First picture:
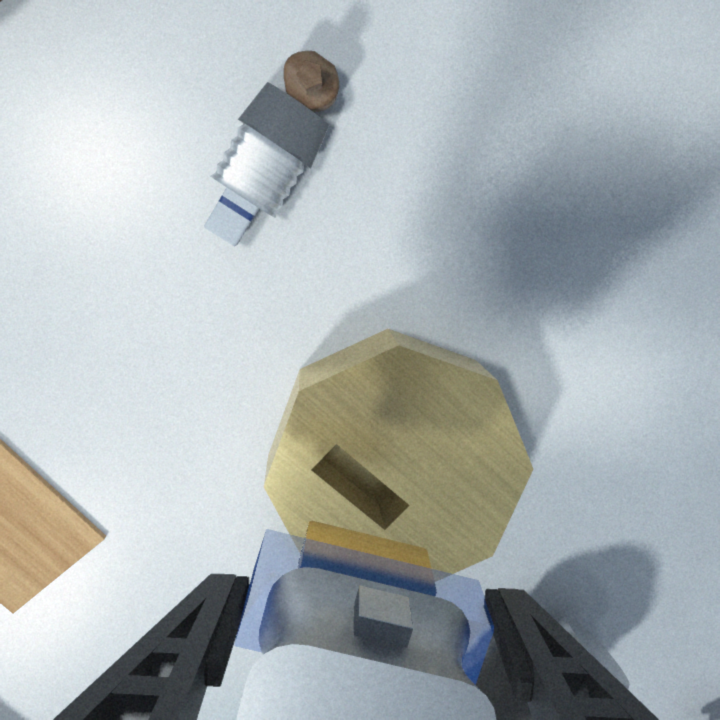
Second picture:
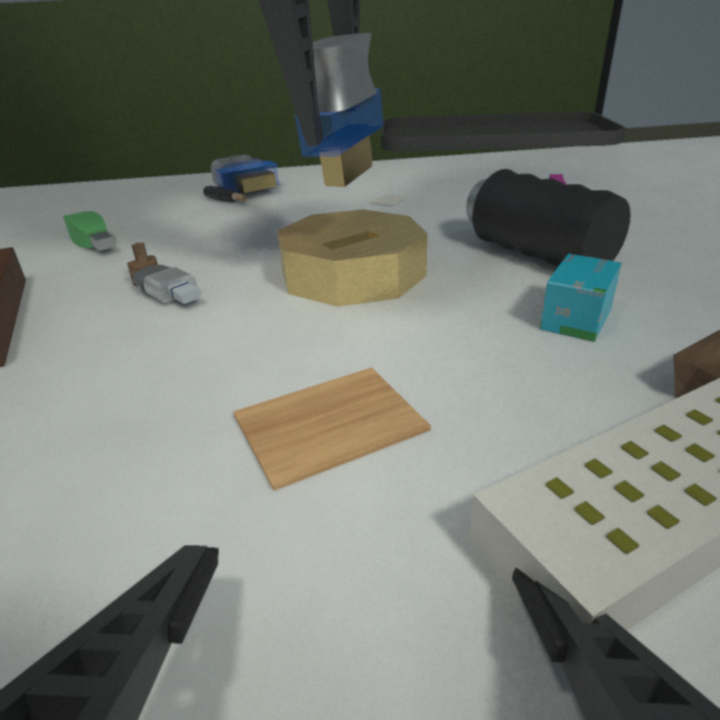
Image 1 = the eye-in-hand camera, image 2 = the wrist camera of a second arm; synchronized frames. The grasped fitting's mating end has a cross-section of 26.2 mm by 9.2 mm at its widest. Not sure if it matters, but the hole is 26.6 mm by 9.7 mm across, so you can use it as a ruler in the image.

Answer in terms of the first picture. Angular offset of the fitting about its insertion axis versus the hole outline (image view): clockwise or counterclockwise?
counterclockwise

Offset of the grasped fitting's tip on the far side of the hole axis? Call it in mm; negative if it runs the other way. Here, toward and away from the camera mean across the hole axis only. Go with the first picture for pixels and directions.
0.9

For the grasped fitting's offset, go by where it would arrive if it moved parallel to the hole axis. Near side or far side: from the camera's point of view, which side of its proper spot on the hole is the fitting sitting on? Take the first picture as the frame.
Far side

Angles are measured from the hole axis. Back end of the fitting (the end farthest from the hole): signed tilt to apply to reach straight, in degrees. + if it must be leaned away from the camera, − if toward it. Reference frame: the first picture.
4°

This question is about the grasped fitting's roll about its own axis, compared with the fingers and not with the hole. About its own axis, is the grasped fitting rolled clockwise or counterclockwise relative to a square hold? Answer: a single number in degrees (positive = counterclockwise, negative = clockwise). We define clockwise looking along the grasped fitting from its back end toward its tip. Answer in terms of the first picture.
-11

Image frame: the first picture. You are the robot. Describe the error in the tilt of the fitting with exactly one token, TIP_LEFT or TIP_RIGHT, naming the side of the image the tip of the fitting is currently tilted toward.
TIP_RIGHT

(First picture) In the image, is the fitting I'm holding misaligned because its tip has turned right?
Yes

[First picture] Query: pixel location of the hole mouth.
[361, 488]

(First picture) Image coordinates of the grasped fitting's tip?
[362, 552]

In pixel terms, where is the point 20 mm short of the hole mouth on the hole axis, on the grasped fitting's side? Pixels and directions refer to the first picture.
[368, 527]

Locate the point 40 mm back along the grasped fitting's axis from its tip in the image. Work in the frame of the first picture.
[365, 681]

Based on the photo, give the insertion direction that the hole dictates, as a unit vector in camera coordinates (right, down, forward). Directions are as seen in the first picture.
[-0.09, -0.25, 0.97]

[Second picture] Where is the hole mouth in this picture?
[350, 239]

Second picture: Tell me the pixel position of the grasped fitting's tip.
[349, 176]

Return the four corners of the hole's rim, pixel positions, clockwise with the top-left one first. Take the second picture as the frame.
[320, 243], [368, 230], [381, 235], [331, 249]

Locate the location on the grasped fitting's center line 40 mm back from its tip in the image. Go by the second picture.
[335, 69]

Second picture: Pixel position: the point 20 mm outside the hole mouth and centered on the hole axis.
[348, 194]

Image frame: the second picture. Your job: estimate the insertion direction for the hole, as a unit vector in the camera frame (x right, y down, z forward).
[0.04, 0.85, 0.53]

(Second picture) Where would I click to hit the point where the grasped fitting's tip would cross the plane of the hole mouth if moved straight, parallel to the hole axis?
[352, 241]

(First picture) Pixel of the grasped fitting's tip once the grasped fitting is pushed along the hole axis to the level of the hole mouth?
[353, 492]
